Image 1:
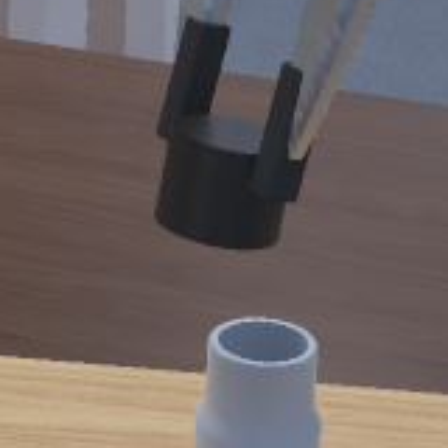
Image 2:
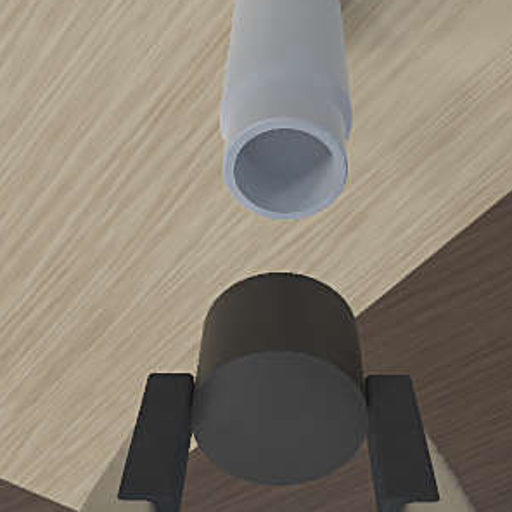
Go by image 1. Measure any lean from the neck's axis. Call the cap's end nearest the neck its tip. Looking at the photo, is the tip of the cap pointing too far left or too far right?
It's pointing too far left.

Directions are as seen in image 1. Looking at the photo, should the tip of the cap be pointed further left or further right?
It should be pointed further right.

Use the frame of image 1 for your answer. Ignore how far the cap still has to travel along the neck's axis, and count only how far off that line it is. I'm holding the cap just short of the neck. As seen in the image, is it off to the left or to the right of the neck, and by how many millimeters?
To the left, 13.7 mm

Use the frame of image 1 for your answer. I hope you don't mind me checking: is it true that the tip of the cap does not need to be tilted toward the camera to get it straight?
Yes

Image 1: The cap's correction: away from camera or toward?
Away from the camera.

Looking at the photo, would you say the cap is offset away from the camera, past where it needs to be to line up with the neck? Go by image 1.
No

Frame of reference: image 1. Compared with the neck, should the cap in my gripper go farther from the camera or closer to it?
It should go farther from the camera.
